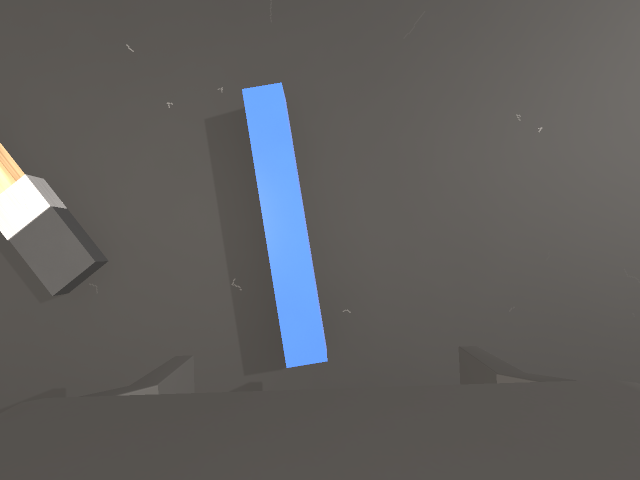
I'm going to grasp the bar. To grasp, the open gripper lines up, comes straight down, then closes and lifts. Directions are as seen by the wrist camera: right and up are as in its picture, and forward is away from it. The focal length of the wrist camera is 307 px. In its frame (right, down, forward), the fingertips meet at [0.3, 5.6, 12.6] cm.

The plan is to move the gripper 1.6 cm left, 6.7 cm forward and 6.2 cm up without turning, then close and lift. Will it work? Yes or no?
Yes

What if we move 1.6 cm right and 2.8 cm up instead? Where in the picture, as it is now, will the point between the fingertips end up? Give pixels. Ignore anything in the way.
[366, 307]

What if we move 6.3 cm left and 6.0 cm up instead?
[173, 229]
